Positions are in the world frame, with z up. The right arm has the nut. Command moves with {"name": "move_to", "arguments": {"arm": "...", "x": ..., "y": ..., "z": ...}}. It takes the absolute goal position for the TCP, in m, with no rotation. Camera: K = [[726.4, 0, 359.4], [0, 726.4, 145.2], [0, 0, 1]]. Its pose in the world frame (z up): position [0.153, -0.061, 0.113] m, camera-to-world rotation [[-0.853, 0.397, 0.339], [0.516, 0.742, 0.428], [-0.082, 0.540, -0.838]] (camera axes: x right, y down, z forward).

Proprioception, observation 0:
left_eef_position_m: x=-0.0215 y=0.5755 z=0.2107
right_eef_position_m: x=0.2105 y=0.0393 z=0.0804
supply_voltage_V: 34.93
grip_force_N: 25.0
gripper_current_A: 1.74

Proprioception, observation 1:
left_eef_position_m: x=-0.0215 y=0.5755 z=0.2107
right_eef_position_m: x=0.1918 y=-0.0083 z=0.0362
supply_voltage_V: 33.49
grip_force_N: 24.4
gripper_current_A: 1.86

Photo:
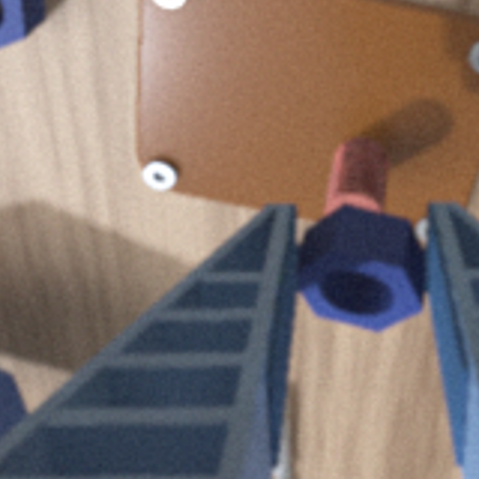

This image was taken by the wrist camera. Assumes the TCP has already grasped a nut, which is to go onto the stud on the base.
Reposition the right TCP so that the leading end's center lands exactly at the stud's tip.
{"name": "move_to", "arguments": {"arm": "right", "x": 0.1981, "y": -0.0043, "z": 0.0217}}
